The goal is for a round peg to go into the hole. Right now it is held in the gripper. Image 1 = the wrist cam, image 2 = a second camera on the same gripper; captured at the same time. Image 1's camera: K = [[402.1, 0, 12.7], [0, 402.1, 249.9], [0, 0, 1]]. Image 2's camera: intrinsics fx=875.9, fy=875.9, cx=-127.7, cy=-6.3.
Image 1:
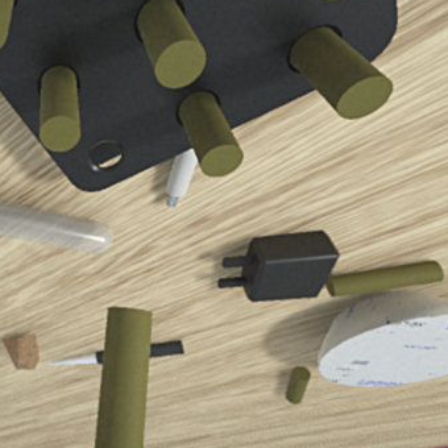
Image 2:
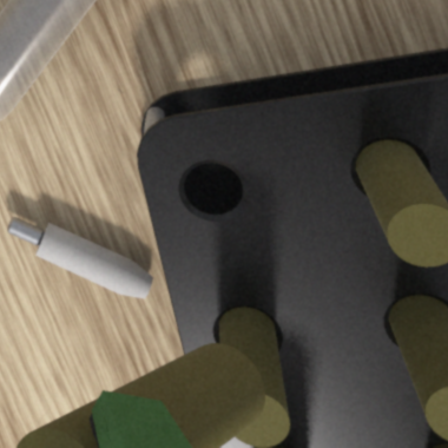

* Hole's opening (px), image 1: (106, 156)
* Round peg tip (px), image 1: (129, 310)
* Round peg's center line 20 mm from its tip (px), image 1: (124, 373)
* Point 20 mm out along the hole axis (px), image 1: (110, 184)
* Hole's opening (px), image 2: (213, 190)
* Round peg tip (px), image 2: (223, 385)
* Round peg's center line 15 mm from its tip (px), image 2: (189, 406)
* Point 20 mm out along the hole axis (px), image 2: (215, 223)
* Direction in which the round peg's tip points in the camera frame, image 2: [0.67, 0.10, 0.73]
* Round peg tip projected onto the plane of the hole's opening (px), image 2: (213, 191)
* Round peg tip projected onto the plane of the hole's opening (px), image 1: (106, 156)
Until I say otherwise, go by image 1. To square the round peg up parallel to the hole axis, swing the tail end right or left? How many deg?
13 degrees right
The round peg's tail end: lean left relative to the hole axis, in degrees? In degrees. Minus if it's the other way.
+13
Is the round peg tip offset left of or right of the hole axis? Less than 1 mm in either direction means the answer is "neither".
neither
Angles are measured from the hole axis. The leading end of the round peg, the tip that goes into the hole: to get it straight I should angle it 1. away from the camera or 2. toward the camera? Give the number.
1
